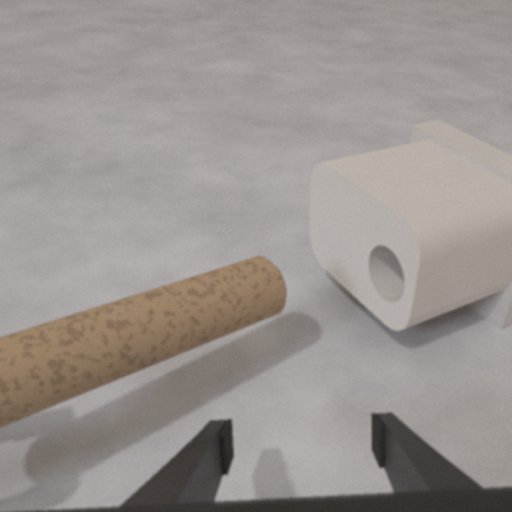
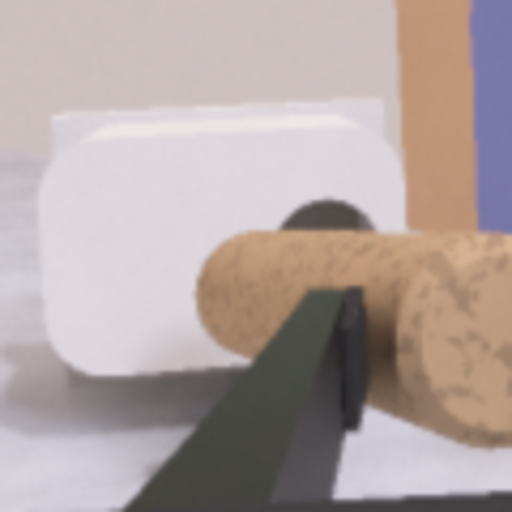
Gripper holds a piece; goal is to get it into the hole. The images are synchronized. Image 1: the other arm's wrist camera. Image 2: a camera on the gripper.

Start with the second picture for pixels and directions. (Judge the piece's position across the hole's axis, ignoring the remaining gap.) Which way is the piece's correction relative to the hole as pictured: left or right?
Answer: Right
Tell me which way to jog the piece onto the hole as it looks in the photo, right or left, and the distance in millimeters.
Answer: Right, 15.0 millimeters
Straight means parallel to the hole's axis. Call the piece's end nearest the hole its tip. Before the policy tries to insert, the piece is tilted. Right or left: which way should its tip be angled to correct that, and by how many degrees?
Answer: Right, 11 degrees
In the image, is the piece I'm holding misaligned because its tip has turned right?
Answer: No
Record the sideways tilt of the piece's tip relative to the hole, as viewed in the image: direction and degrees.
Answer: Left, 11°
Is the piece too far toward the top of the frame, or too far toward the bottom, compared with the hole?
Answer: Too far toward the bottom
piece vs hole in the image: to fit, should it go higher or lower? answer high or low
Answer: high
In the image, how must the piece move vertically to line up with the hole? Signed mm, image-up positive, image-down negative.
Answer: +0.9 mm
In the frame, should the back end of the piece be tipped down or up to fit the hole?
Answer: down
